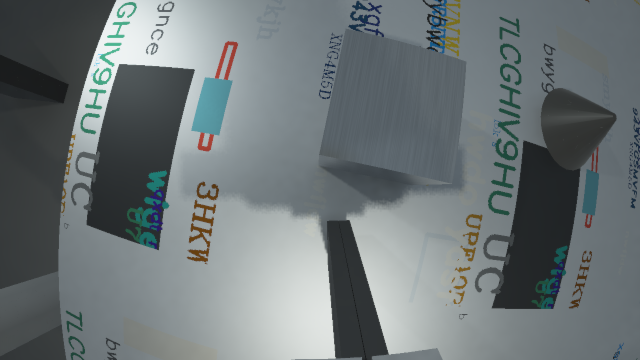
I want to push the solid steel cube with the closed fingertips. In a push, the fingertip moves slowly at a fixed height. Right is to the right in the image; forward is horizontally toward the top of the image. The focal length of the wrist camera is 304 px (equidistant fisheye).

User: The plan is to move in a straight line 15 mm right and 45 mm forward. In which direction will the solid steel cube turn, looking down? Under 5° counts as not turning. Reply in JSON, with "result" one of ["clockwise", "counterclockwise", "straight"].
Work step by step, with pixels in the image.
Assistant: The push goes from (338, 241) to (369, 149).
In the image, it goes mostly up.
The center of mass is at (385, 117). Projected to the push's height, it's at (378, 125).
The push's line passes through the center of mass.
Pushing up, through the center of mass, slides it with almost no turn.
Answer: {"result": "straight"}
